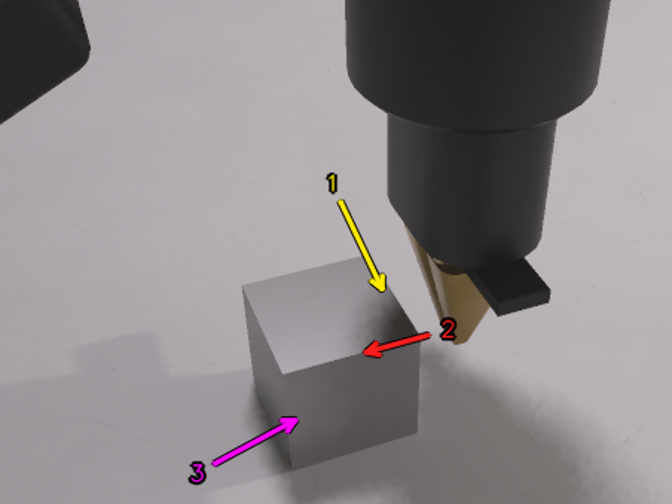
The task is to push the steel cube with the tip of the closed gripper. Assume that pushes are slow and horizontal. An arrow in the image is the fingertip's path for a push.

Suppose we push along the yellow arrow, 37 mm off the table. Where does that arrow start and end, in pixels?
From [340, 202] to [382, 289]

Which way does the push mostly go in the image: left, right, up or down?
down

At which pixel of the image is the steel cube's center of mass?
[331, 360]

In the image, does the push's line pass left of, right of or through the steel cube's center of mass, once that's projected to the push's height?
Right of it

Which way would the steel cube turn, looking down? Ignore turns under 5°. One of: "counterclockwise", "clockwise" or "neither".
clockwise
